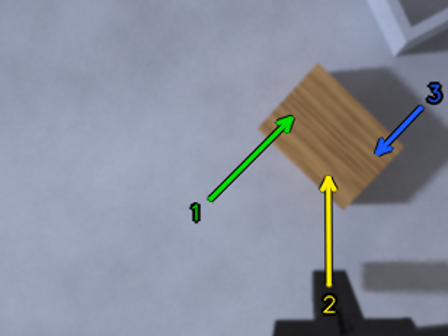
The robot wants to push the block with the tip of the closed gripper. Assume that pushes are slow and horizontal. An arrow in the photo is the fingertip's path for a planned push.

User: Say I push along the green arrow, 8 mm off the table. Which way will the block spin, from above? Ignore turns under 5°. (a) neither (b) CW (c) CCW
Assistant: b
